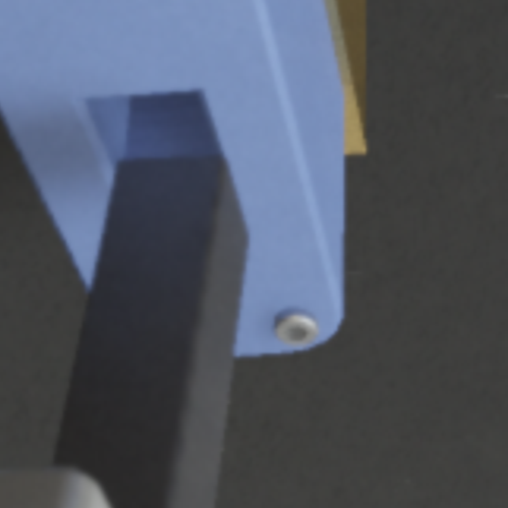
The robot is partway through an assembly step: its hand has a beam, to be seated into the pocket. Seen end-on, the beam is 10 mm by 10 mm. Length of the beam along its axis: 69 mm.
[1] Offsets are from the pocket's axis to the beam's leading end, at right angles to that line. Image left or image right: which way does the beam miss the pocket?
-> Image right

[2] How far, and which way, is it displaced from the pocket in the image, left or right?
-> 3 mm right

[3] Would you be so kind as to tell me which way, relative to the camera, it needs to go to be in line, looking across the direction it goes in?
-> Away from the camera

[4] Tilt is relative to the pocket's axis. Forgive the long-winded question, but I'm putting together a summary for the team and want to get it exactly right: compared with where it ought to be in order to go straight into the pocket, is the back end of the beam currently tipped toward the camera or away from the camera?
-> Toward

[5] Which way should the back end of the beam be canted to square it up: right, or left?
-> It should be canted right.

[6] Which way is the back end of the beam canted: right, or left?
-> It's canted left.
